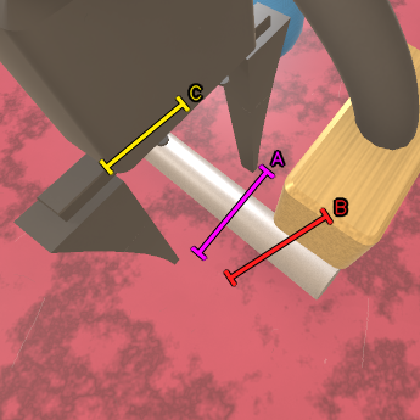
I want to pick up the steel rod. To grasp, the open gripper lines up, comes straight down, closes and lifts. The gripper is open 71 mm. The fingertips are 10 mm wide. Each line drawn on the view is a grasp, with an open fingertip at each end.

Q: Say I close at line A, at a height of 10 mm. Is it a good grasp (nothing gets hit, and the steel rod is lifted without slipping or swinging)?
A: Yes.
